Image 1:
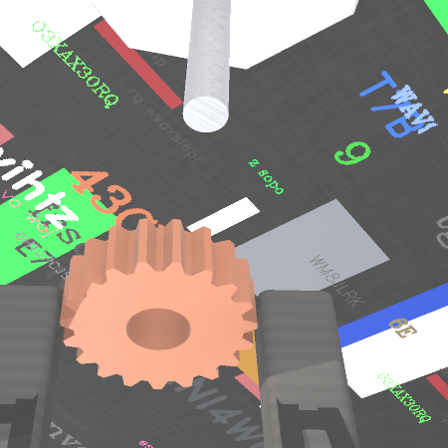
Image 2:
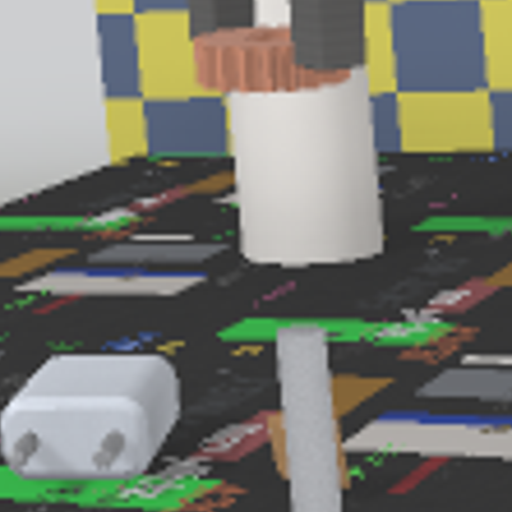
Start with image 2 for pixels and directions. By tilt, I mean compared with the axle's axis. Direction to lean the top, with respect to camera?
Away from the camera.
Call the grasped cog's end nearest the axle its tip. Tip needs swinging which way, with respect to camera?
Toward the camera.
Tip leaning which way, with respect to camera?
Away from the camera.
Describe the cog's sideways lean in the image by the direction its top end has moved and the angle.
Right, 2°
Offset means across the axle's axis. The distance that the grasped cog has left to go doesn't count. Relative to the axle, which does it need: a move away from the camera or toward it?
toward
